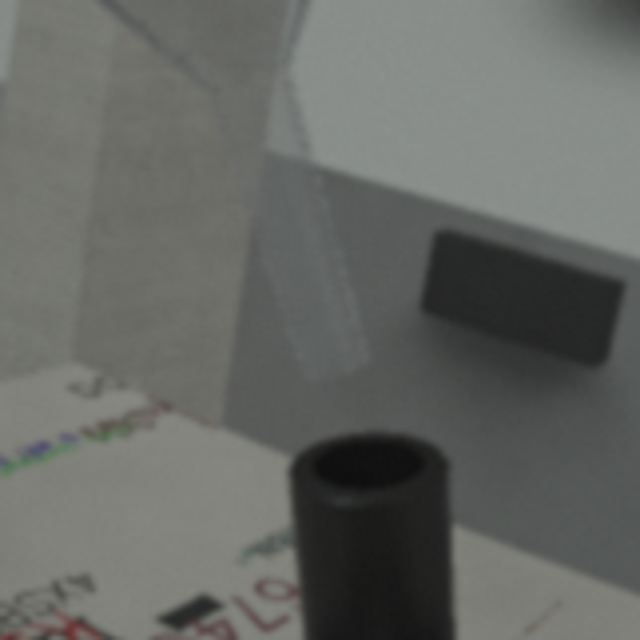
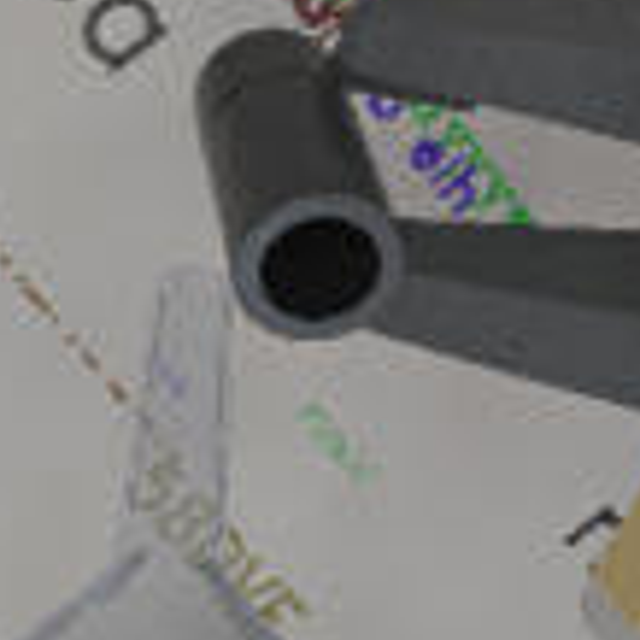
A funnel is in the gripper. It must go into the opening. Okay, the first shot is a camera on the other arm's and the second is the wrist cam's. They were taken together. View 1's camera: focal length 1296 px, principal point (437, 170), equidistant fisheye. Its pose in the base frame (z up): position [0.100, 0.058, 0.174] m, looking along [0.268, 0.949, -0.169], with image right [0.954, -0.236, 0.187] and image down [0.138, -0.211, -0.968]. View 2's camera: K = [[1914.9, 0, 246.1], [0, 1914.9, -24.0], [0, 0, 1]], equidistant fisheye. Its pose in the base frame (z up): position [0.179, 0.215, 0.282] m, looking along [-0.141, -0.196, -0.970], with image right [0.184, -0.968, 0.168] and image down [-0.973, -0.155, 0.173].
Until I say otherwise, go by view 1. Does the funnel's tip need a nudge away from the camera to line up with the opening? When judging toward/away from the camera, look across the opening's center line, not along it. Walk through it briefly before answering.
View 1: tip at (337, 367), opening at (368, 464)
View 2: tip at (193, 295), opening at (320, 269)
Let g be the gap along the axis, d the offset away from view 1's camera, and s the offset to the right in view 1
s ≈ -2.5 mm
In view 1 it looks 10.4 mm out along the axis: 0.9 g + 0.44 d = 10.4
In view 2 it looks -11.0 mm across the axis (right is positive): -0.81 d + 0.59 s = -11.0
Solving: g = 5.8 mm, d = 11.8 mm
=> no
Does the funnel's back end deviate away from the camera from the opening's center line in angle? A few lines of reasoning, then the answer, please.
If it were straight, the funnel would be seen about 69° from end-on
It's seen about 74° from end-on
Its back end leans 74 - 69 = 5° away from the camera, so its tip points toward the camera
=> yes
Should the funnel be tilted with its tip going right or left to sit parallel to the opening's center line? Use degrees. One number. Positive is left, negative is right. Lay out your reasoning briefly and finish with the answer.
Tip at (337, 367)
30 mm back along its center line: (251, 92)
If it were straight, that would be at (320, 83)
The difference has a component of 69.5 px left
At about 9.99 px/mm, that's 69.5 / 9.99 = 7.0 mm
Its back end leans asin(7.0 / 30) = 13° that way, so its tip points right
=> 13
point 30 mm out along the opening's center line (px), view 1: (351, 164)
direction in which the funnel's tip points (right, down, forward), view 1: [0.27, 0.95, 0.16]
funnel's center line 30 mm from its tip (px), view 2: (169, 571)
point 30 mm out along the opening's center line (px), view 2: (381, 475)
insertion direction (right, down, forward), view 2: [-0.12, -0.39, 0.91]
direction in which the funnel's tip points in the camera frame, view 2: [0.04, -0.56, 0.83]
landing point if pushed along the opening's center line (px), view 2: (186, 259)
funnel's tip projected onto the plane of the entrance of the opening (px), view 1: (340, 417)
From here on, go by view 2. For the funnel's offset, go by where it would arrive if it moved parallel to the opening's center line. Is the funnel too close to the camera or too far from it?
Too close
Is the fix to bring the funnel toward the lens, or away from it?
Away from the lens, 4.3 mm.
